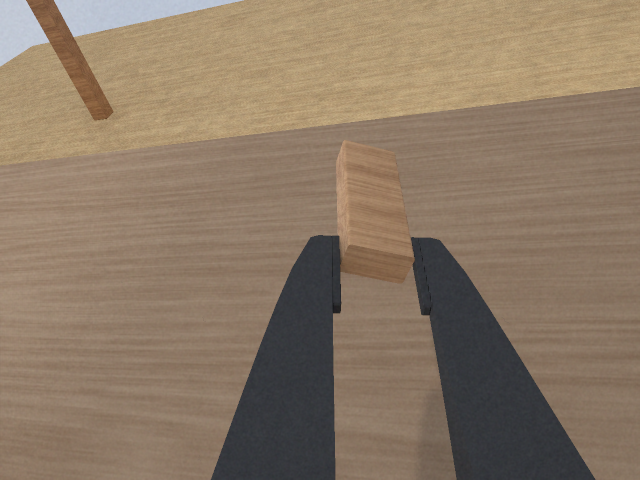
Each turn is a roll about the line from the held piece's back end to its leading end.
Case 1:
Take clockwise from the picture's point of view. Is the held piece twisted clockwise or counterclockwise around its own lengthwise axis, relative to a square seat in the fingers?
Clockwise
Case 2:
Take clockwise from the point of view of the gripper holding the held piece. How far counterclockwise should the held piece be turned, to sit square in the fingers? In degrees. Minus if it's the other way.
14
